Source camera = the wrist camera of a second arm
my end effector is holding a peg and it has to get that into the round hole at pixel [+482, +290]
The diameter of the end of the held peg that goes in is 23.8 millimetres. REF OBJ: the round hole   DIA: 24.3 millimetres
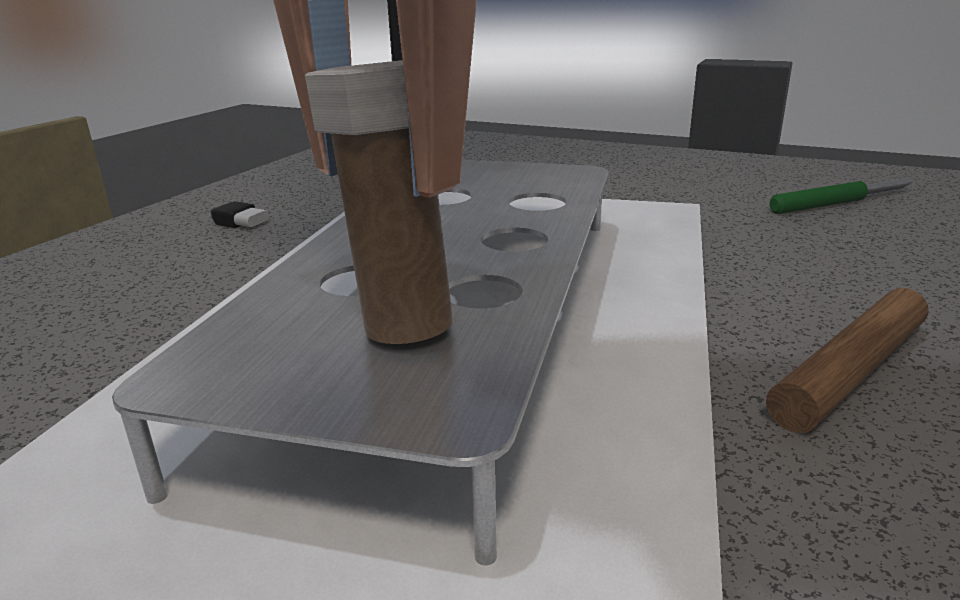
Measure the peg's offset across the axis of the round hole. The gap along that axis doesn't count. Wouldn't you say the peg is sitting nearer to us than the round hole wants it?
Yes
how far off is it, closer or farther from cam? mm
closer, 24.1 mm
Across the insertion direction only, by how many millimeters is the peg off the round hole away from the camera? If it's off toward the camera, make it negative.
-24.1 mm
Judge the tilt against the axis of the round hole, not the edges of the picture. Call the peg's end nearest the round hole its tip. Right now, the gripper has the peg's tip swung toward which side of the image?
Right
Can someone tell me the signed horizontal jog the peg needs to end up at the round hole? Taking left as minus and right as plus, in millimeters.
+21.5 mm
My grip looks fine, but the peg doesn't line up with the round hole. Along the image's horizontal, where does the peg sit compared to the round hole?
To the left of it.
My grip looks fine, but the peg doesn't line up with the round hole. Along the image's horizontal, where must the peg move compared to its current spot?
To the right of it.
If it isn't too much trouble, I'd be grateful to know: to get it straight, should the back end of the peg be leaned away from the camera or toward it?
Toward
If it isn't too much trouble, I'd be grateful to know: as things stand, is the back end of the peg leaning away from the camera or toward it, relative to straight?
Away
